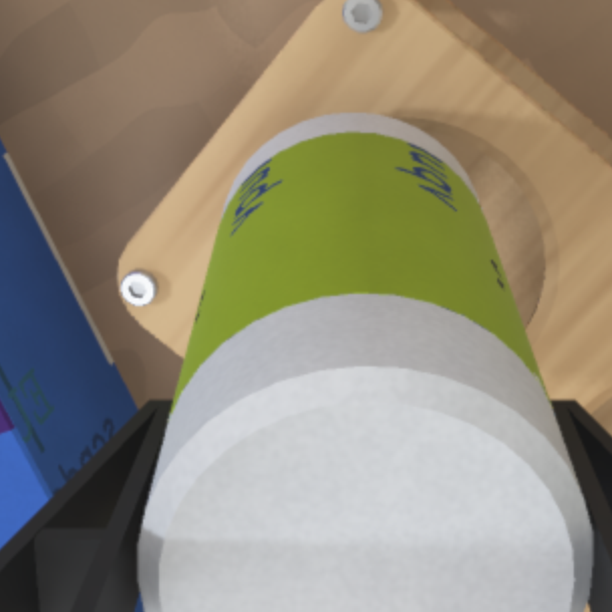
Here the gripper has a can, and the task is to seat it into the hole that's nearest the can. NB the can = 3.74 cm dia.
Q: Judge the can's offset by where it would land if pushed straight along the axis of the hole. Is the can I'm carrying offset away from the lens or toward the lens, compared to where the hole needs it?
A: It's offset toward the lens.

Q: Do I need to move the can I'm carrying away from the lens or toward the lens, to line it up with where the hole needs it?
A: I need to move it away from the lens.

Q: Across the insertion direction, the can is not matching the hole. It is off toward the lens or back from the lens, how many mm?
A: Toward the lens, 2.8 mm.

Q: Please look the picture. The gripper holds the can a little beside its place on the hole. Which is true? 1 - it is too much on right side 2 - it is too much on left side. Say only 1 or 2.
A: 2

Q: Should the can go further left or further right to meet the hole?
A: right

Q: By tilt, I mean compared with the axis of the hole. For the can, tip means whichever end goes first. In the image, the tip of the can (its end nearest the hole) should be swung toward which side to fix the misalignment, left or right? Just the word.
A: right

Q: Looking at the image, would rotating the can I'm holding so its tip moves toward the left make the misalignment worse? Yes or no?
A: Yes
